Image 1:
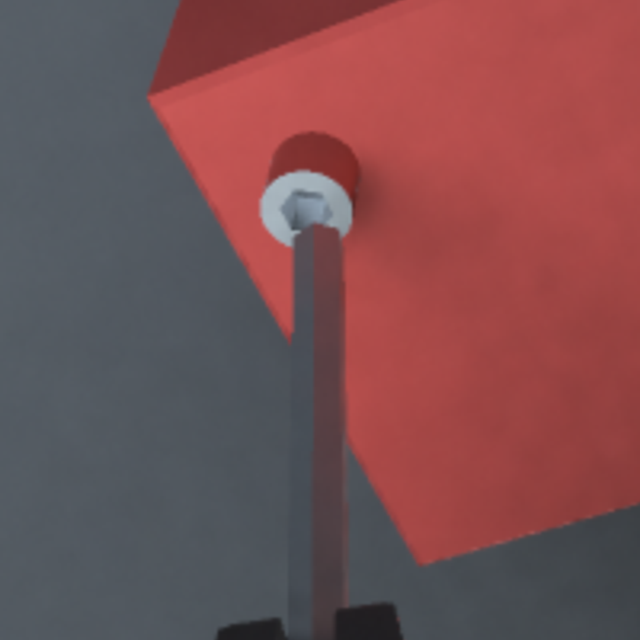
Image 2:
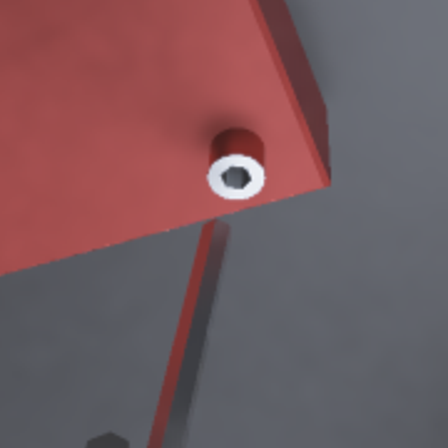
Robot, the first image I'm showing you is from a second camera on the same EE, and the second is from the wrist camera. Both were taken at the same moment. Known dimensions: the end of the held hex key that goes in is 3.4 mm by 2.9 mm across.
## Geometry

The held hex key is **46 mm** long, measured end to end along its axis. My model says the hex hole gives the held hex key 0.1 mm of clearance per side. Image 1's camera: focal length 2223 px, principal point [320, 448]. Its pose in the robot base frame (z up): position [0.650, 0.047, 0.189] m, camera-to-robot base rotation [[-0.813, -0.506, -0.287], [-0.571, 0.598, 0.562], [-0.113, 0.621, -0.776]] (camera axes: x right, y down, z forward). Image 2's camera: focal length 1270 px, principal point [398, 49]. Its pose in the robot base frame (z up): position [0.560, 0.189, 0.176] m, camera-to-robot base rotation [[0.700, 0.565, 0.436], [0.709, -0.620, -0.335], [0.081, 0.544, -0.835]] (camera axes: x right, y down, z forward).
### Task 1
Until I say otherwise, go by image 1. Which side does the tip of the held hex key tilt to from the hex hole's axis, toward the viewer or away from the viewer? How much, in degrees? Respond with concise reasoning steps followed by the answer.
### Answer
If it were straight, the held hex key would be seen about 34° from end-on
It's seen about 35° from end-on
Its back end leans 35 - 34 = 1° away from the viewer, so its tip points toward the viewer
Answer: Toward, 1°

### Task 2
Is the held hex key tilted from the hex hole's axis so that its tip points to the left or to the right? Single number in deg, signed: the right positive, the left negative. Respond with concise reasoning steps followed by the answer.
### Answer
Tip at [319, 241]
30 mm back along its center line: [318, 568]
If it were straight, that would be at [254, 554]
The difference has a component of 65.8 px to the right
At about 18.92 px/mm, that's 65.8 / 18.92 = 3.5 mm
Its back end leans asin(3.5 / 30) = 7° that way, so its tip points to the left
Answer: -7

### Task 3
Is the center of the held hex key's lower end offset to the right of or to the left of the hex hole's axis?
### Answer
Right

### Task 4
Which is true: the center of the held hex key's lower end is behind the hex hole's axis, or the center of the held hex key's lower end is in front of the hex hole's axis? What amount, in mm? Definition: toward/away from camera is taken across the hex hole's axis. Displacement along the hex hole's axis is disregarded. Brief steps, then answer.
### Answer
Image 1: tip at [319, 241], hex hole at [306, 211]
Image 2: tip at [217, 229], hex hole at [236, 177]
Let g be the gap along the axis, d the offset away from image 1's camera, and s the offset to the right in image 1
s ≈ 1.2 mm
In image 1 it looks 1.7 mm out along the axis: 0.55 g + 0.84 d - 0.01 s = 1.7
In image 2 it looks 5.6 mm out along the axis: 0.63 g - 0.75 d - 0.2 s = 5.6
Solving: g = 6.6 mm, d = -2.3 mm
Answer: In front, 2.3 mm
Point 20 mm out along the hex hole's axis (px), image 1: [266, 393]
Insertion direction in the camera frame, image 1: [0.11, -0.62, 0.78]
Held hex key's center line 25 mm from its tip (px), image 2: [176, 404]
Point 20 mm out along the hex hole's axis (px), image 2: [231, 307]
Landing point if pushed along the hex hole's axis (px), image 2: [220, 190]
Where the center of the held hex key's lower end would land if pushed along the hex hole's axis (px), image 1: [330, 187]
